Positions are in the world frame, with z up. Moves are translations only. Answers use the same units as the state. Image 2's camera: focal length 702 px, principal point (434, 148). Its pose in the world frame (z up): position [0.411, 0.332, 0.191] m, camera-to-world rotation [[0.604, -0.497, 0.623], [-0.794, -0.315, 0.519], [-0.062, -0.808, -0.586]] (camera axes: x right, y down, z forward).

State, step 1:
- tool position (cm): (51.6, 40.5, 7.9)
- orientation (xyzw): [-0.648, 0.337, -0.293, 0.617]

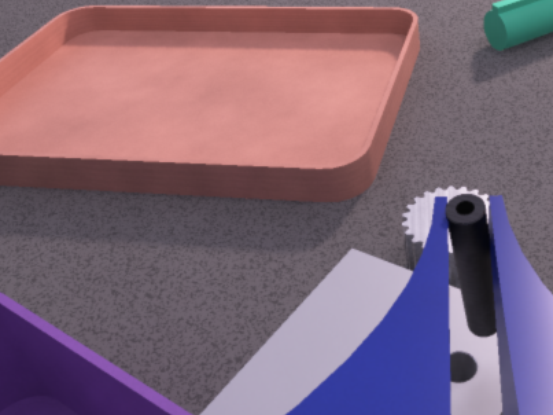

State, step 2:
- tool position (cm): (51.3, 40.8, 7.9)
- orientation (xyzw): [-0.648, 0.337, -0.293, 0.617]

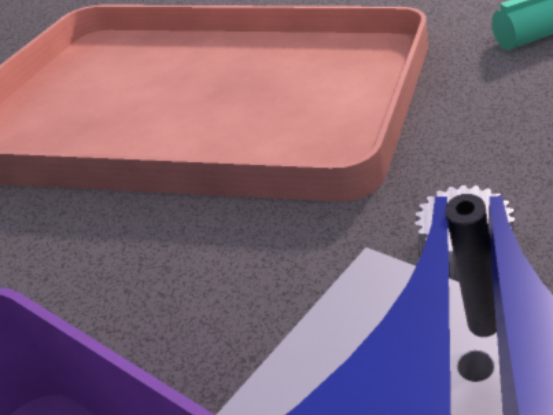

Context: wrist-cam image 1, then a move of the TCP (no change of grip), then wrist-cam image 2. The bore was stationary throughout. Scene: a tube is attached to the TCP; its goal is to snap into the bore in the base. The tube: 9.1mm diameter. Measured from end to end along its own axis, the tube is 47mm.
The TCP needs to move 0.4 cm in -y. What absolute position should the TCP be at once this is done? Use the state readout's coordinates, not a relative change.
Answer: (51.3, 40.4, 7.9)
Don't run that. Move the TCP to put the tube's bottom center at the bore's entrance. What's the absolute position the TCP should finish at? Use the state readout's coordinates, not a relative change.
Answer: (50.9, 40.9, 6.4)
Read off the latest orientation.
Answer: [-0.648, 0.337, -0.293, 0.617]
